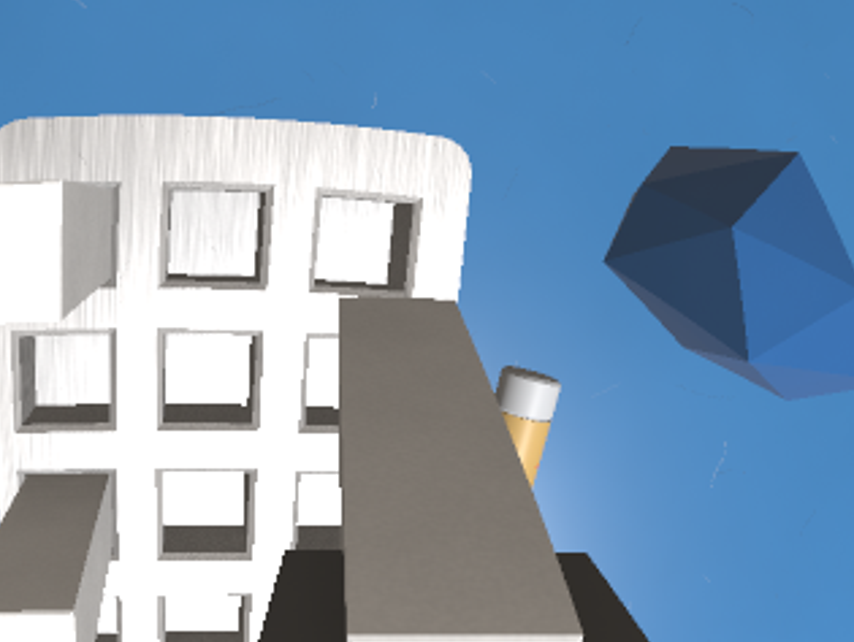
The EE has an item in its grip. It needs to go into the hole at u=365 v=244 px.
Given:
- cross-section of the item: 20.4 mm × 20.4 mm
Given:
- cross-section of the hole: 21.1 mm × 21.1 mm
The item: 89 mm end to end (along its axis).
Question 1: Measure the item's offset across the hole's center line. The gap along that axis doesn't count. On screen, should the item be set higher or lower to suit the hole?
higher
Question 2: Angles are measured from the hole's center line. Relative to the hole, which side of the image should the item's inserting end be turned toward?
Left
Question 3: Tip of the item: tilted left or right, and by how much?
Right by 9°
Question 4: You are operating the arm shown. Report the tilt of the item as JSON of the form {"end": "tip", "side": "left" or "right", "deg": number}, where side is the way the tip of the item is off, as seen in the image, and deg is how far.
{"end": "tip", "side": "right", "deg": 9}
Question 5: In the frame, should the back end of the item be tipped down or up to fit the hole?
up
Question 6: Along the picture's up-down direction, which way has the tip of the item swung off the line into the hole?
Upward
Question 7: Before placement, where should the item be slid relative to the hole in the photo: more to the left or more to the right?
It should be slid more to the right.
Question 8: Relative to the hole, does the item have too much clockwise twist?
No.
